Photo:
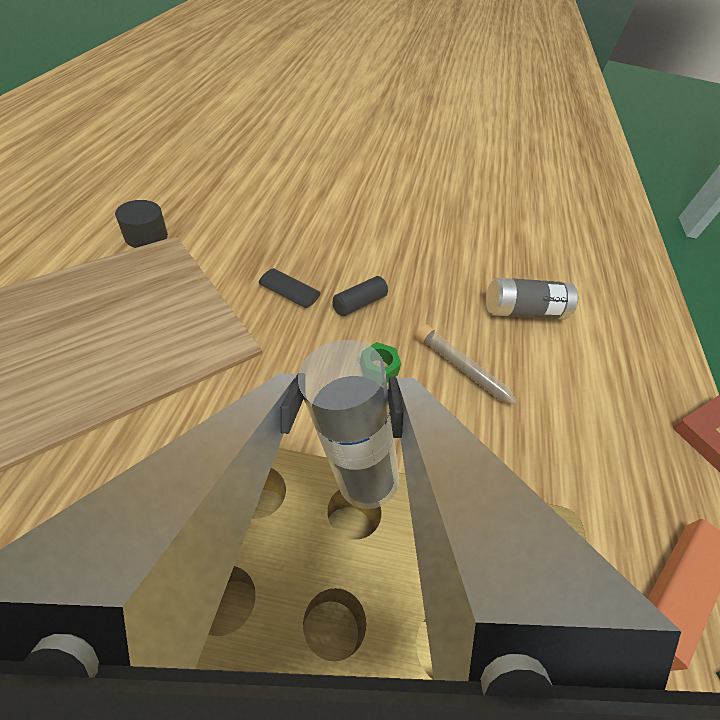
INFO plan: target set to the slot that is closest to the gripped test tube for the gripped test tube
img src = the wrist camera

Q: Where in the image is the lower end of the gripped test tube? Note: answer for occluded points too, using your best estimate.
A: (368,479)

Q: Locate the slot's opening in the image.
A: (354,511)

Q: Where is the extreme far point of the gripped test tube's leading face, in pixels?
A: (376,455)

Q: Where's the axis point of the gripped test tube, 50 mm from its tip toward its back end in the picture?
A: (352,414)

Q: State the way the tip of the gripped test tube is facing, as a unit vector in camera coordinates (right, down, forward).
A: [0.13, 0.63, 0.77]

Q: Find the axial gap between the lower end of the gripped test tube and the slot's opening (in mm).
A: 47 mm

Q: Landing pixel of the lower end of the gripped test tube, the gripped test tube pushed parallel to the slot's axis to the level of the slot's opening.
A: (356,518)

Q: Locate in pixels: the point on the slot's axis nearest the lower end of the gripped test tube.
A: (366,472)

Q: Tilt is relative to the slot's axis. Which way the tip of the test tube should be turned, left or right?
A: It should be turned to the left.

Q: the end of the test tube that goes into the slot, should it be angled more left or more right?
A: left

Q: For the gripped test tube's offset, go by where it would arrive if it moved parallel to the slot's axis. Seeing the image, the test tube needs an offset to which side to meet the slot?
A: The left

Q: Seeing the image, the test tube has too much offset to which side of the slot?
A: The right

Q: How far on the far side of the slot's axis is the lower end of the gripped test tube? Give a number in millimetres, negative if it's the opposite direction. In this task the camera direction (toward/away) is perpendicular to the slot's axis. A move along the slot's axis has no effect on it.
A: -3
